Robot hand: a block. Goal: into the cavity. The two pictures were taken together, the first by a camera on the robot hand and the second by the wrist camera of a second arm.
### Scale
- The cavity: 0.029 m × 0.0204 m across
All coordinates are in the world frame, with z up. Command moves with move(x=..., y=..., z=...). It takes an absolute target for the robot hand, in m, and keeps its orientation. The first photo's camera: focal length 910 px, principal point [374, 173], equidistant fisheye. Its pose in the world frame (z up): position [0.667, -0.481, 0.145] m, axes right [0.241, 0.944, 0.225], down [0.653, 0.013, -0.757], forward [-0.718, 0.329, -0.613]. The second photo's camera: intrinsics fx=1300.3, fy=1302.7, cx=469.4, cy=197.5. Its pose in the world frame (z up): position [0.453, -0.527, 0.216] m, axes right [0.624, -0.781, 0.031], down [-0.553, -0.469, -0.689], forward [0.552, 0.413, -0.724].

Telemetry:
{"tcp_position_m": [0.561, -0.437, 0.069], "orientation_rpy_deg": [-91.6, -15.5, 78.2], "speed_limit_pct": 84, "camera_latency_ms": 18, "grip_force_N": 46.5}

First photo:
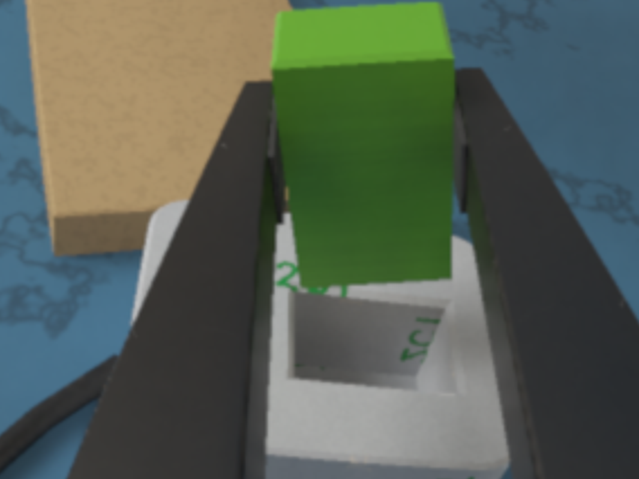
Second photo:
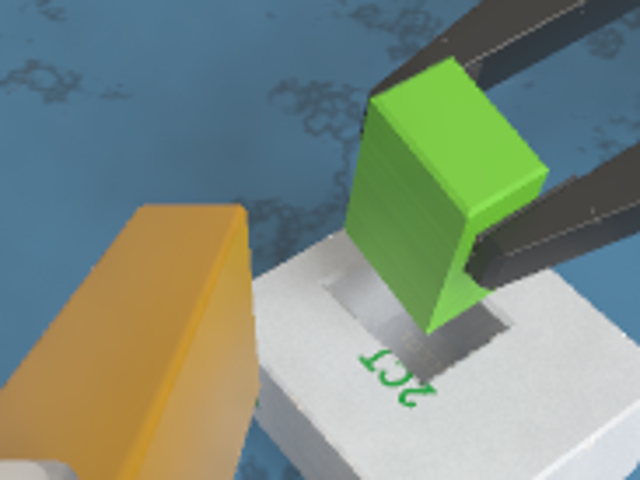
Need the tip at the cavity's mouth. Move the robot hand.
move(x=0.565, y=-0.434, z=0.052)
